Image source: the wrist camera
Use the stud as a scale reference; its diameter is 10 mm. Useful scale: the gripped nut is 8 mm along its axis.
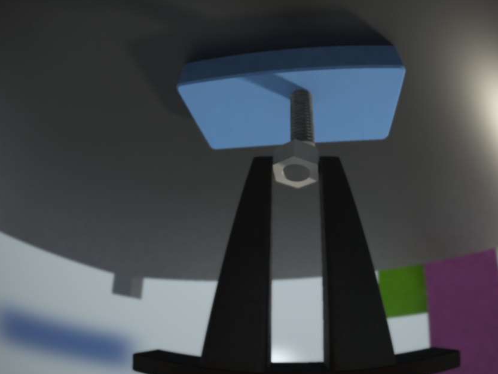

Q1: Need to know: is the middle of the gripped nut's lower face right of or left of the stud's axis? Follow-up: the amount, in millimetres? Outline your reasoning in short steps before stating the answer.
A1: Leading end at (297, 155), stud at (302, 147)
Gap along the axis ≈ 4.7 mm
Pushed straight on, it lands at (296, 145)
Its miss has a component of 5.7 px left
Scale that way ≈ 2.55 px/mm
Offset = 5.7 / 2.55 = 2.2 mm
=> Left, 2.2 mm
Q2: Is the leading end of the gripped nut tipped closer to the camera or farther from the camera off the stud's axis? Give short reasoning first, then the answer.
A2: If it were straight, the gripped nut would be seen about 58° from end-on
It's seen about 48° from end-on
Its rear end leans 58 - 48 = 10° closer to the camera, so its leading end points farther from the camera
=> Farther
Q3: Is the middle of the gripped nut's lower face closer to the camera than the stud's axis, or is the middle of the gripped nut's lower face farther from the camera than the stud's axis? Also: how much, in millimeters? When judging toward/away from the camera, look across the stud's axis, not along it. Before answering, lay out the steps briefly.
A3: Leading end at (297, 155), stud at (302, 147)
Gap along the axis ≈ 4.7 mm
Pushed straight on, it lands at (296, 145)
Its miss has a component of 2.4 px closer to the camera
Scale that way ≈ 1.43 px/mm
Offset = 2.4 / 1.43 = 1.7 mm
=> Closer, 1.7 mm
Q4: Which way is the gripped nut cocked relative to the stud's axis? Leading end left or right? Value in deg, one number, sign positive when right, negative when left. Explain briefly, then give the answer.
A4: Leading end at (297, 155)
10 mm back along its center line: (295, 176)
If it were straight, that would be at (297, 178)
The difference has a component of 1.6 px left
At about 2.77 px/mm, that's 1.6 / 2.77 = 0.6 mm
Its rear end leans asin(0.6 / 10) = 3° that way, so its leading end points right
=> 3
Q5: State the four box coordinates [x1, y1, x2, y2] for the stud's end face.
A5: [290, 140, 314, 154]
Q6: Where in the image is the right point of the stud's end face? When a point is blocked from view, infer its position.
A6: (314, 147)
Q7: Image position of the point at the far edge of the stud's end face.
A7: (302, 154)
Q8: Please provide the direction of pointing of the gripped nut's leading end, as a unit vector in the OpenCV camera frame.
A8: [0.06, -0.78, 0.62]
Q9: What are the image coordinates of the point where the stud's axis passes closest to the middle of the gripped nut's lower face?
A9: (303, 157)
